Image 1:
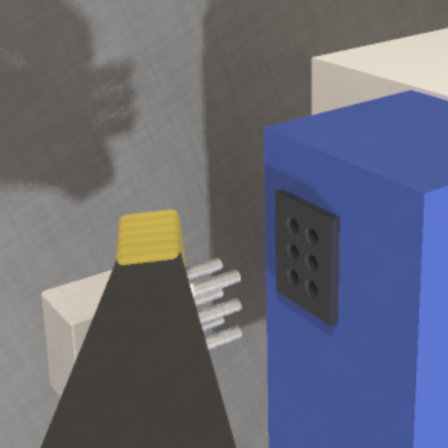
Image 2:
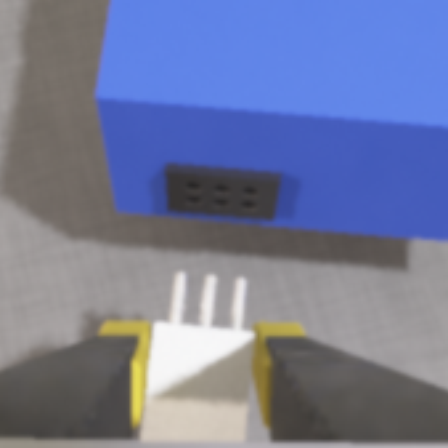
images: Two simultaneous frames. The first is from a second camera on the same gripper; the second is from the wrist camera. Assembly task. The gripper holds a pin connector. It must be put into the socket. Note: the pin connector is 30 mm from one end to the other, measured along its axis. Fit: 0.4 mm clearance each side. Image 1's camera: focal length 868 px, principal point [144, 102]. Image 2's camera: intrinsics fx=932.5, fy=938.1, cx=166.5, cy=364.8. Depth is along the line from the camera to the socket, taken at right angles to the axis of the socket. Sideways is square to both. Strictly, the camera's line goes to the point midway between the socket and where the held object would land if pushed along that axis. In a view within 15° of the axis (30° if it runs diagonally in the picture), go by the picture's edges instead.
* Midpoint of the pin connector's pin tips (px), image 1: [228, 297]
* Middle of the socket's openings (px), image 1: [302, 257]
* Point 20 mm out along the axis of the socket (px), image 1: [208, 290]
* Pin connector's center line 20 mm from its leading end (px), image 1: [120, 335]
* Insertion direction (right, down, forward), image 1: [0.87, -0.19, 0.46]
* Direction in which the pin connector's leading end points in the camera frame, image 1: [0.87, -0.19, 0.46]
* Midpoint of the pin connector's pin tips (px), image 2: [210, 284]
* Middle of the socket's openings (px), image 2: [221, 197]
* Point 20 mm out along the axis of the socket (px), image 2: [210, 299]
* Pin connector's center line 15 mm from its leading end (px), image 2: [201, 367]
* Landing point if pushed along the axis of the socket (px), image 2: [221, 186]
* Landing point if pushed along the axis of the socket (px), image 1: [317, 265]

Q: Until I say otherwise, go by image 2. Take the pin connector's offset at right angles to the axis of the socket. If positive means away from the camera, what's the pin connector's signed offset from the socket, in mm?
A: -4.0 mm

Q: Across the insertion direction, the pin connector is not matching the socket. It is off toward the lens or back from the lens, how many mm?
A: Toward the lens, 4.0 mm.

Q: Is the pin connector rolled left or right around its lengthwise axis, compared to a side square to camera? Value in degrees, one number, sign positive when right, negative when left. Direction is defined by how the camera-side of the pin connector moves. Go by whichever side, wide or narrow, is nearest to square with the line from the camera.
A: -2

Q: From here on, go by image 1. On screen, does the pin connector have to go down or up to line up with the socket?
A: Up

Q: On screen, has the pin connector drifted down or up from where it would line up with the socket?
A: Down
